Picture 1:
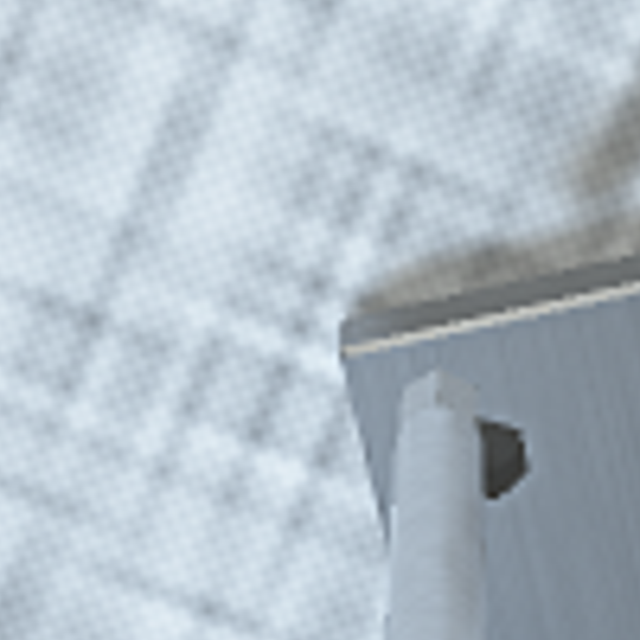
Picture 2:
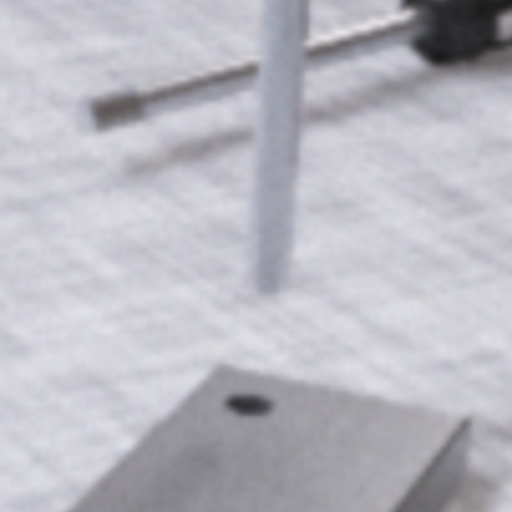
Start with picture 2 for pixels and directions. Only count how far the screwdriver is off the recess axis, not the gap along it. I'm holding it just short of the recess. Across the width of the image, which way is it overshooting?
To the right.
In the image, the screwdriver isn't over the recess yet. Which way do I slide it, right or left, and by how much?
Left, 1.3 mm
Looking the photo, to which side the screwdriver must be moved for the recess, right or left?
Left
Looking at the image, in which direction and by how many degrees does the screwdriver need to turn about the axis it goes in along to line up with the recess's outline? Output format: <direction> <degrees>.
counterclockwise 10
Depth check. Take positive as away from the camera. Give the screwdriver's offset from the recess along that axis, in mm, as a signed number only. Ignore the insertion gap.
+7.7
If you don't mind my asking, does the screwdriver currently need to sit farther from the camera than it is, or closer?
closer
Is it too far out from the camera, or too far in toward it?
Too far out from the camera, 7.7 mm.
